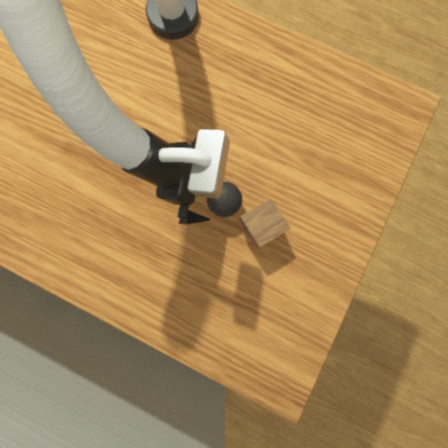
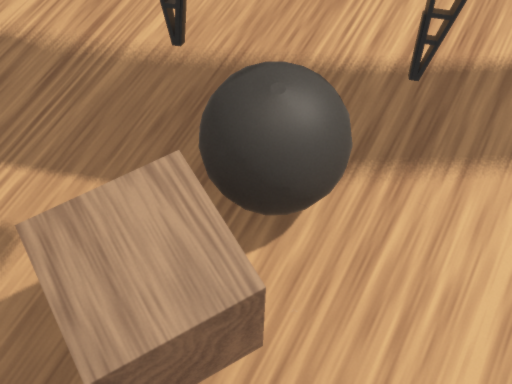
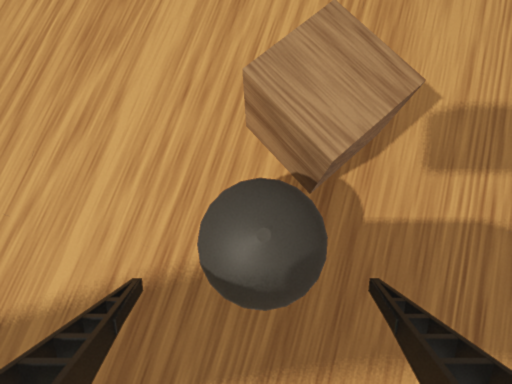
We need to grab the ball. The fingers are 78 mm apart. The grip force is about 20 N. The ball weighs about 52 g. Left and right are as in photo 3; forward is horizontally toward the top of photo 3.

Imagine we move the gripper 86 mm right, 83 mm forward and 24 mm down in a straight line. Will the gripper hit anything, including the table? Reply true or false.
true
